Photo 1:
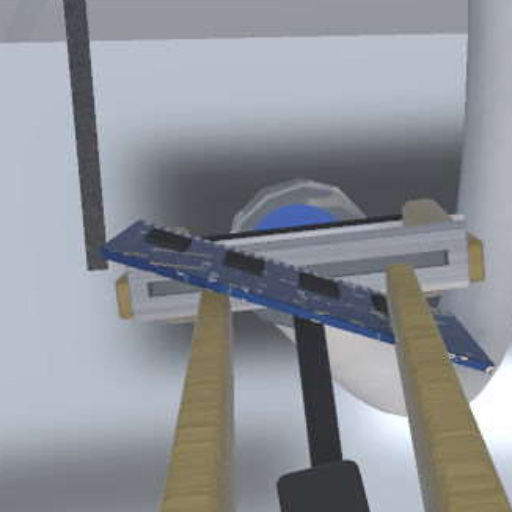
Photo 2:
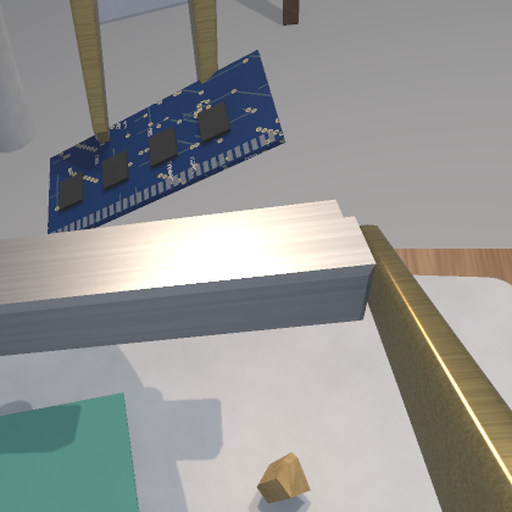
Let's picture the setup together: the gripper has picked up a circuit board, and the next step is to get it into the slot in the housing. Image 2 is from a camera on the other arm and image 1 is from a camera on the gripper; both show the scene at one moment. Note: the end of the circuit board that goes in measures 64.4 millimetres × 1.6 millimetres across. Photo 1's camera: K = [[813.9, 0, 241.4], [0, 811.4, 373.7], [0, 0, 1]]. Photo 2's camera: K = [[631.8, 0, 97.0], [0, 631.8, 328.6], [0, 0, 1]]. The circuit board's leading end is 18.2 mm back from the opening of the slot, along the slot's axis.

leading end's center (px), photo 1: [296, 270]
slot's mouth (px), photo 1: [295, 273]
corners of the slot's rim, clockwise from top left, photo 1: [146, 282], [447, 249], [449, 265], [148, 297]
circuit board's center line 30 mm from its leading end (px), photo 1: [297, 304]
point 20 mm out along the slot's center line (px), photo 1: [294, 279]
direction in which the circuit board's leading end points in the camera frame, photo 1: [0.06, -0.30, 0.95]
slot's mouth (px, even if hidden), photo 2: [159, 241]
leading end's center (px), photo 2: [156, 198]
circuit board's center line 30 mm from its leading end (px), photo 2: [148, 121]
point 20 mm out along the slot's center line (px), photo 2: [153, 189]
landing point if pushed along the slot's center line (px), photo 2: [161, 246]
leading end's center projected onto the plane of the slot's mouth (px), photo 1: [296, 266]

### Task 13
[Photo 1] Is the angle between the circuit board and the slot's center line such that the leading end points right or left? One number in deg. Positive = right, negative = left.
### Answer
-1

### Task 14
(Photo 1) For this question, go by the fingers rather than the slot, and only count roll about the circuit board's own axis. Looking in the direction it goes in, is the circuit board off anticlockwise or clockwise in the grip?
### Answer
clockwise

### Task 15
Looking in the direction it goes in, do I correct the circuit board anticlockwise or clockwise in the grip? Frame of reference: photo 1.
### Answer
anticlockwise

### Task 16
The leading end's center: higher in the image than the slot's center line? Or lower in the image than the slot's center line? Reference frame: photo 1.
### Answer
higher

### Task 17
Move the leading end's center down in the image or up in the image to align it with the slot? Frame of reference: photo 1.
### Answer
down

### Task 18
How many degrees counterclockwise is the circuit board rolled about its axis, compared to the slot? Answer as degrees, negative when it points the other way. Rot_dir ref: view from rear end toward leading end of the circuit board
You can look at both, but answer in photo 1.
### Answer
-23

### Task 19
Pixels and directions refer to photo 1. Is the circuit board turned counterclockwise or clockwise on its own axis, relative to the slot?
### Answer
clockwise

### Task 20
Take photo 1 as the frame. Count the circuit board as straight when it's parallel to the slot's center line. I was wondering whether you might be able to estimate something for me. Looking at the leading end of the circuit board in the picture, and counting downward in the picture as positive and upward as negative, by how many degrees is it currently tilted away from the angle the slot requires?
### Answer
-8°

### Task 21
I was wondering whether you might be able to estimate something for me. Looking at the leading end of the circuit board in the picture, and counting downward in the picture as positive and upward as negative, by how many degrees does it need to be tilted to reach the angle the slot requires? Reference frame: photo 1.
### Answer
+8°

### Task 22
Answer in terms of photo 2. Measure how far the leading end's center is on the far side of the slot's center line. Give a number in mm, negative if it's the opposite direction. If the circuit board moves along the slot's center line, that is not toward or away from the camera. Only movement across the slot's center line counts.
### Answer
+1.6

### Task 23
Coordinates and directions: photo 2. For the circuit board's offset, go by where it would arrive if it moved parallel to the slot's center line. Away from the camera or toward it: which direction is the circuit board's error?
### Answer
Away from the camera.

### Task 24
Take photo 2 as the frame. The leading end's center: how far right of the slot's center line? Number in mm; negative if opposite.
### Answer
+0.4
